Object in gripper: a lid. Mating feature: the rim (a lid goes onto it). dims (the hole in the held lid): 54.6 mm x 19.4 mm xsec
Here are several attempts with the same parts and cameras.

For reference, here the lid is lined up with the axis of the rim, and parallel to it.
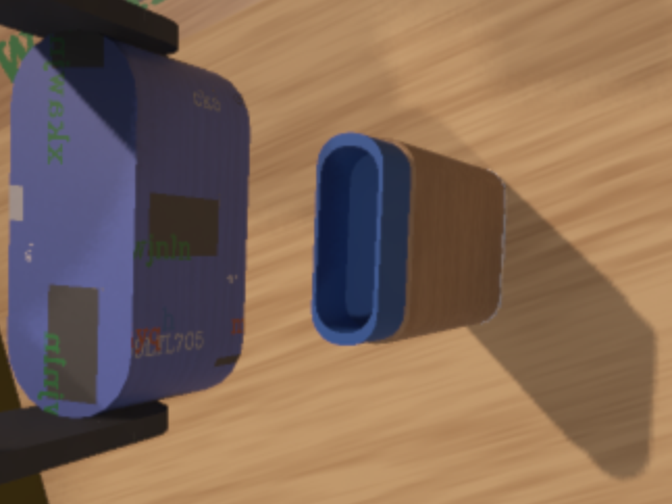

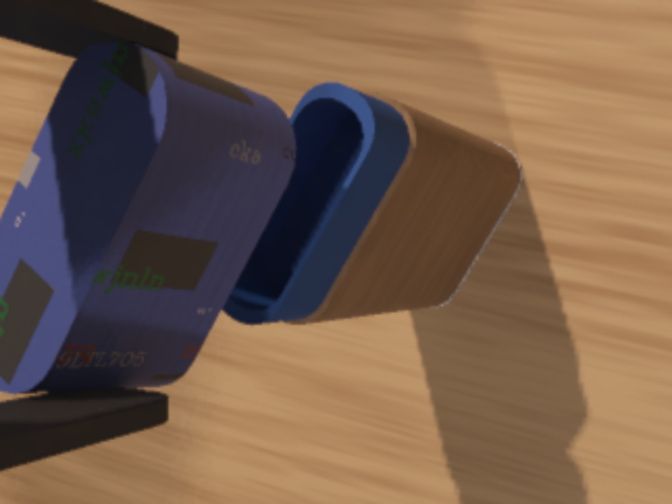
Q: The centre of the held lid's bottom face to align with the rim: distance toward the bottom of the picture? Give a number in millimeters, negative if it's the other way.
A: -8
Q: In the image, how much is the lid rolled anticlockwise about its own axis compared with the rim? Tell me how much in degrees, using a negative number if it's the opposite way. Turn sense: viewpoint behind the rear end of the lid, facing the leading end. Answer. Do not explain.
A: 1
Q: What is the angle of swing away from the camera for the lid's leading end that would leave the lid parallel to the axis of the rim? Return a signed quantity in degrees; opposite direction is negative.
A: 8
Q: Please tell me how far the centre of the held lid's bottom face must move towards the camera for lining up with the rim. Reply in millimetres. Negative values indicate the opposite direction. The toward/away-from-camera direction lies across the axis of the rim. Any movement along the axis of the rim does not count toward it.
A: 7
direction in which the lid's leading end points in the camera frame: [0.44, 0.05, 0.90]

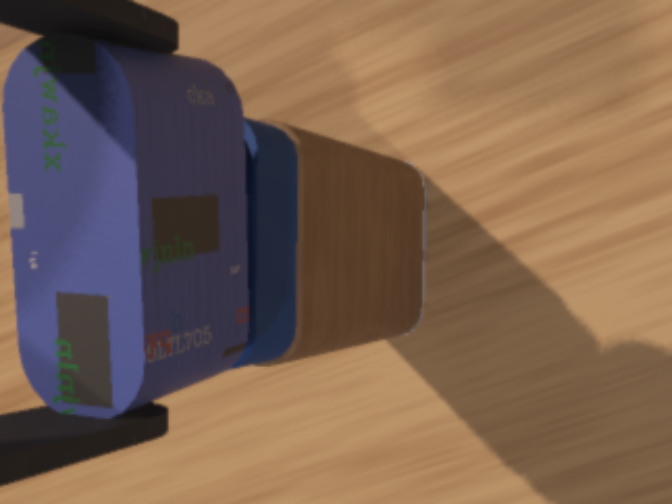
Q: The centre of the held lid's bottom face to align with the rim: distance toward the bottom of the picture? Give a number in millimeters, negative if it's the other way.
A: 4
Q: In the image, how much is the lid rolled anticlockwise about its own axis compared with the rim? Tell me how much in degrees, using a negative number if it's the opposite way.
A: -2
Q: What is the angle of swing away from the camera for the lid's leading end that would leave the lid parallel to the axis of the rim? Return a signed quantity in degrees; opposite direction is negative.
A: 1
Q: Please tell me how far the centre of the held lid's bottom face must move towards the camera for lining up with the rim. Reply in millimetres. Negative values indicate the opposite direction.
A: -6
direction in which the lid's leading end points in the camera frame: [0.29, -0.15, 0.95]

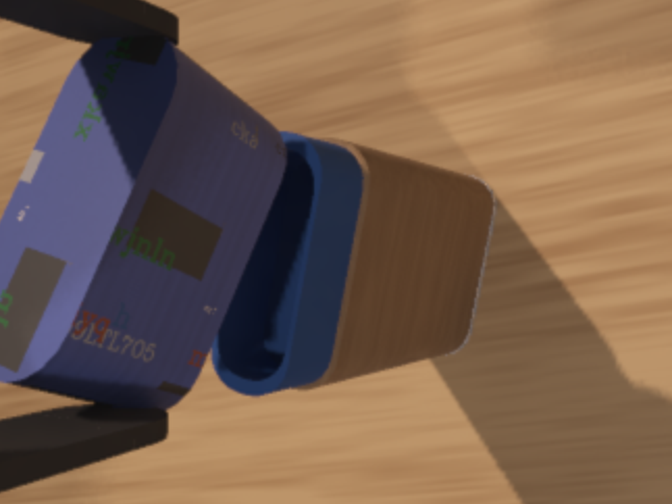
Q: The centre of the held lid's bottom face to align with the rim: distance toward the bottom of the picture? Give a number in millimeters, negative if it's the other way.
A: 1
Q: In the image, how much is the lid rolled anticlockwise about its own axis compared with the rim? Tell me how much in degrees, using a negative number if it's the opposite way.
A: -3
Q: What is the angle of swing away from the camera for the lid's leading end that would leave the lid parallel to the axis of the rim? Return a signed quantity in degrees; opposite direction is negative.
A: 3
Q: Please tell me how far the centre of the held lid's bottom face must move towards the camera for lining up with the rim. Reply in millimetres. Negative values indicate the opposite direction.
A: 4
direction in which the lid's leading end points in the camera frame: [0.36, 0.27, 0.89]

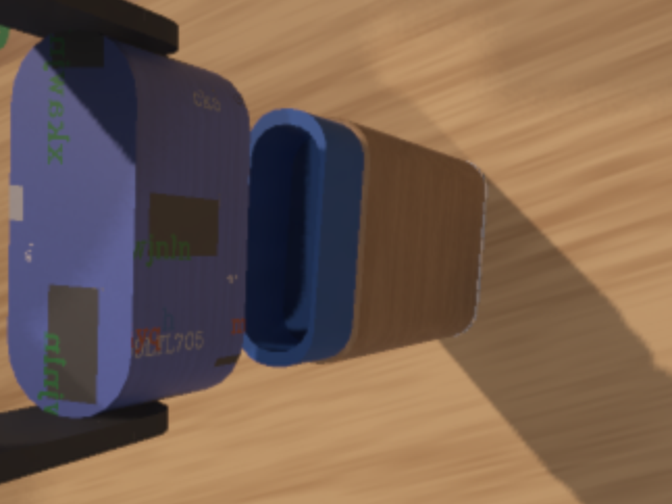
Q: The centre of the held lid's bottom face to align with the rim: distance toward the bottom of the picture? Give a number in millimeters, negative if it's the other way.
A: 0
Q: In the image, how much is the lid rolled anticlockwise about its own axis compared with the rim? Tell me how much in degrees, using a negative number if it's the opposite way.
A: 2
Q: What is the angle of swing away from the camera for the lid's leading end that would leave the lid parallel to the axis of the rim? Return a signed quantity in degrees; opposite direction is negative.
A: 0
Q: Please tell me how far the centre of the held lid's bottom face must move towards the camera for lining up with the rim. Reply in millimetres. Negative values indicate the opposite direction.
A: 5
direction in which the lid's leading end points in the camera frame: [0.31, -0.05, 0.95]

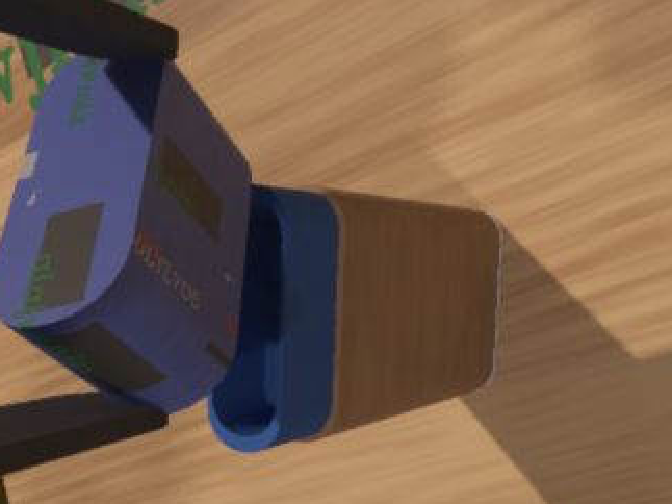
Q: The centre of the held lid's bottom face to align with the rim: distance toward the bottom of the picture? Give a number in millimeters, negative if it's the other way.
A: 10
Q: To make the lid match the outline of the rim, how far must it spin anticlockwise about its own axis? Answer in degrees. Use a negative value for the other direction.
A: -20
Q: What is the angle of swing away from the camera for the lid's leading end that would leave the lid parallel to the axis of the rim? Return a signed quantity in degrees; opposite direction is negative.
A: -7
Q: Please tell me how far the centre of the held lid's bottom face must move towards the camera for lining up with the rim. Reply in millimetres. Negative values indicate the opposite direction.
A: 0
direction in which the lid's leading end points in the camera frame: [0.27, 0.51, 0.81]

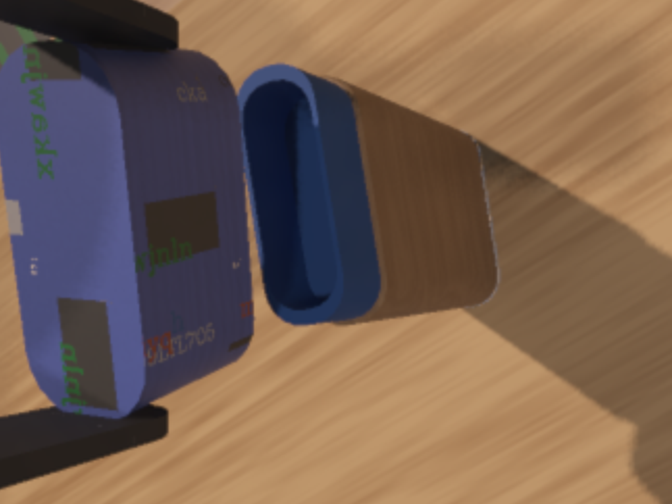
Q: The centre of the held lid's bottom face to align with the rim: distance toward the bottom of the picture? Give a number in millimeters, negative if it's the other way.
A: -6
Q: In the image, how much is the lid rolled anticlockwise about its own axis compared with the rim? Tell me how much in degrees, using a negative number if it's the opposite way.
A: -13
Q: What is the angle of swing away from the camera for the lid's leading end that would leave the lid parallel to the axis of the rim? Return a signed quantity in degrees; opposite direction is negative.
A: 0
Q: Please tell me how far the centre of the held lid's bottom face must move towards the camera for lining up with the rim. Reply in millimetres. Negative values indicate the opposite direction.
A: 7
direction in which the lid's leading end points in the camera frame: [0.33, -0.23, 0.92]

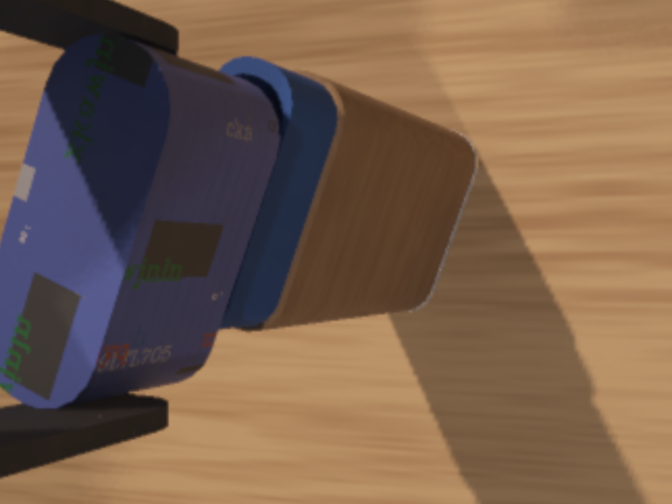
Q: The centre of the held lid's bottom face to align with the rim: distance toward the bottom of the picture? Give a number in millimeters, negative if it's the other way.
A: -7
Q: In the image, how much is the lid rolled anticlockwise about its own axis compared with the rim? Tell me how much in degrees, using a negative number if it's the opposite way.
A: -1
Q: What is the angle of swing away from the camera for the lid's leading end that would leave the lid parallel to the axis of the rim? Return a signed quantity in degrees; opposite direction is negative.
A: 0
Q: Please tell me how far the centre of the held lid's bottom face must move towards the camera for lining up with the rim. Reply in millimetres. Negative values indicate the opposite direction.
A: 2
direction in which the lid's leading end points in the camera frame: [0.32, -0.05, 0.95]
